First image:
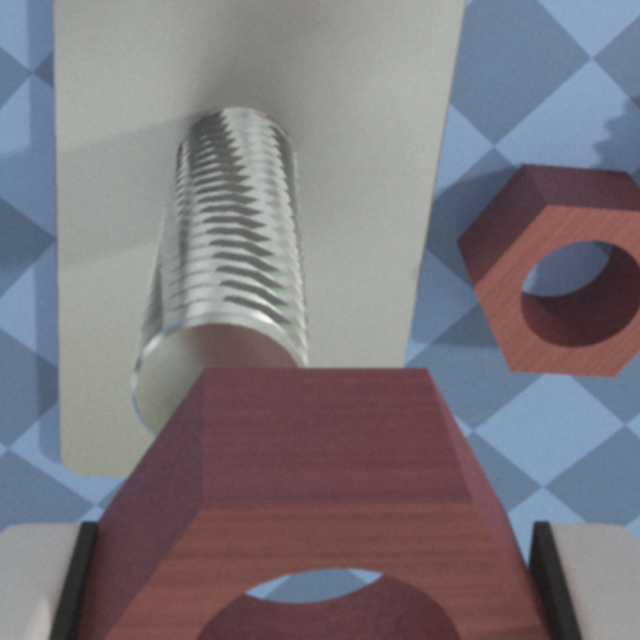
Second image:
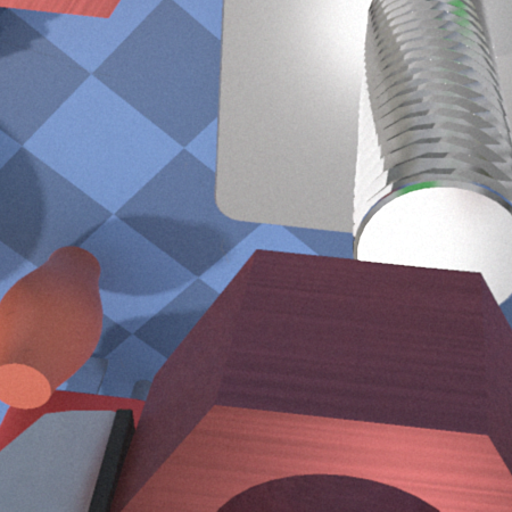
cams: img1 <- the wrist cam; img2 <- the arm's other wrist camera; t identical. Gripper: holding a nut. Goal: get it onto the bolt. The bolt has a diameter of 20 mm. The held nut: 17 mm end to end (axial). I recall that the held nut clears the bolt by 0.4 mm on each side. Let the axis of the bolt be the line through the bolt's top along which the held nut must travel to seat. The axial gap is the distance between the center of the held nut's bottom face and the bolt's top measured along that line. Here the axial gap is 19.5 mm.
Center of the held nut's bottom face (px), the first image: (306, 516)
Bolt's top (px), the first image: (220, 393)
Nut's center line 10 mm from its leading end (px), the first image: (316, 602)
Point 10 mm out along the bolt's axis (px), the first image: (215, 455)
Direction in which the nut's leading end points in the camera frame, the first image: [-0.09, -0.42, 0.90]
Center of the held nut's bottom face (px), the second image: (356, 395)
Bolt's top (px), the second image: (442, 257)
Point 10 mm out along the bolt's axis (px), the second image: (446, 320)
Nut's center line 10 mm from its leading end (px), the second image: (346, 488)
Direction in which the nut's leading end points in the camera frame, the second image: [0.09, -0.51, 0.86]
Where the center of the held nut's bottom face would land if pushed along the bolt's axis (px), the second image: (362, 260)
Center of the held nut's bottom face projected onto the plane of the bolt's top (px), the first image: (299, 386)

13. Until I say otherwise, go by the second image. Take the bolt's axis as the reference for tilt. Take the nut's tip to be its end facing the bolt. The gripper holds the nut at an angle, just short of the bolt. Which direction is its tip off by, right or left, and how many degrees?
Right, 3 degrees

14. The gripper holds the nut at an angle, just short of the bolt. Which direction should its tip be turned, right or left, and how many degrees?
Left, 3 degrees

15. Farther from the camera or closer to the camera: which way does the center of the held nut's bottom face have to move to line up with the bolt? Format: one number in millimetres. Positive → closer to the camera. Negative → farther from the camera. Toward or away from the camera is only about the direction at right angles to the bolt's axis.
0

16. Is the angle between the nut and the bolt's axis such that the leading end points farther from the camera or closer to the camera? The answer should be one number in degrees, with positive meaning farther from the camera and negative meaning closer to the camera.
-1

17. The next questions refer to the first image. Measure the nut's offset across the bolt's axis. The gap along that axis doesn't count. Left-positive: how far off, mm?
-9 mm
